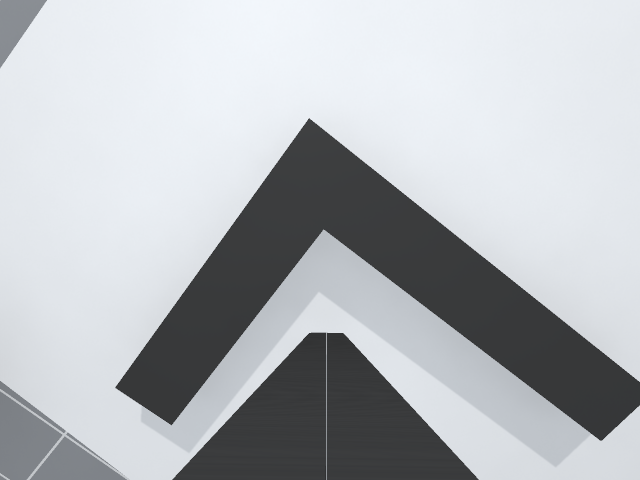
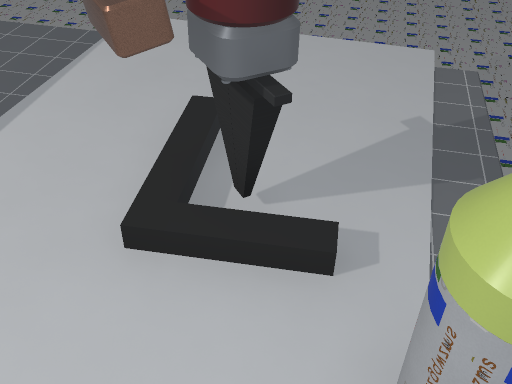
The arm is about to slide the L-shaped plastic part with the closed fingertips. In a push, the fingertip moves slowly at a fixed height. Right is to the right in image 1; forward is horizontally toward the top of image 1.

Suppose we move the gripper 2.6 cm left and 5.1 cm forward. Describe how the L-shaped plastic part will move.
It slides, and turns clockwise by about 15° (seen from above).
